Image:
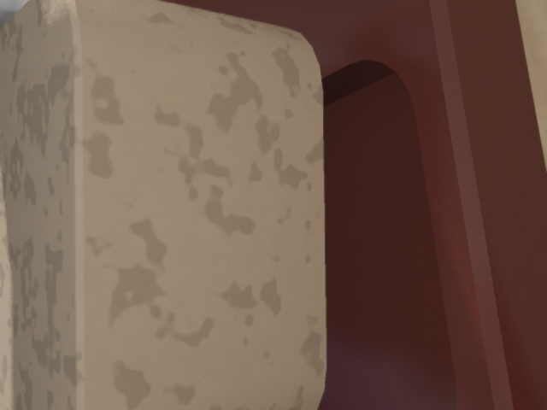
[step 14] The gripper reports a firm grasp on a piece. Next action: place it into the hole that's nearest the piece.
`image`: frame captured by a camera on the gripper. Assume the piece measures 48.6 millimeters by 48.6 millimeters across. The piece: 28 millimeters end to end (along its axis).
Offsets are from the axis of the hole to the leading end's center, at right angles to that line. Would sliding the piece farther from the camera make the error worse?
Yes

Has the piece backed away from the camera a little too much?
Yes

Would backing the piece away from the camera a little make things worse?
Yes

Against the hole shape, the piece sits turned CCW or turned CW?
CW

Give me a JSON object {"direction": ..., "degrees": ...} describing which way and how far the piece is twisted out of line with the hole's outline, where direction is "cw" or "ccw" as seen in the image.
{"direction": "cw", "degrees": 10}

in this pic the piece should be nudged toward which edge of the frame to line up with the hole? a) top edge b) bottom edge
b

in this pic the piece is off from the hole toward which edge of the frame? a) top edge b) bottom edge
a
